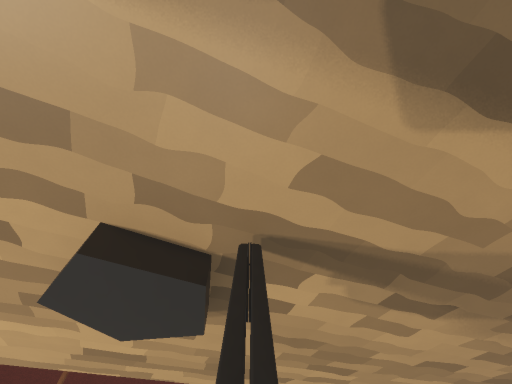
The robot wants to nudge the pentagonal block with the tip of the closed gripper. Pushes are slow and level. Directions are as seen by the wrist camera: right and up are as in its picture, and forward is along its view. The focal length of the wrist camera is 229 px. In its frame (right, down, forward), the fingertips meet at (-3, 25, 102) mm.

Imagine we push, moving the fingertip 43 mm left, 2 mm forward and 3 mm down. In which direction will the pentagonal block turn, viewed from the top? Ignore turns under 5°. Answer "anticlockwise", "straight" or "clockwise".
anticlockwise

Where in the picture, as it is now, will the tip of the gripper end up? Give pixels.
(154, 255)

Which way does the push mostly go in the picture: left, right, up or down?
left

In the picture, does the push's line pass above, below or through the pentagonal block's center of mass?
Above it

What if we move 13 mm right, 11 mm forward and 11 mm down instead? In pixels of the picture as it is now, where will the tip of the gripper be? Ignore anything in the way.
(276, 265)

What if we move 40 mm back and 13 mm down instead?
(245, 336)

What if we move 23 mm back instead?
(247, 266)

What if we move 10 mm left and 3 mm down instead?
(227, 256)
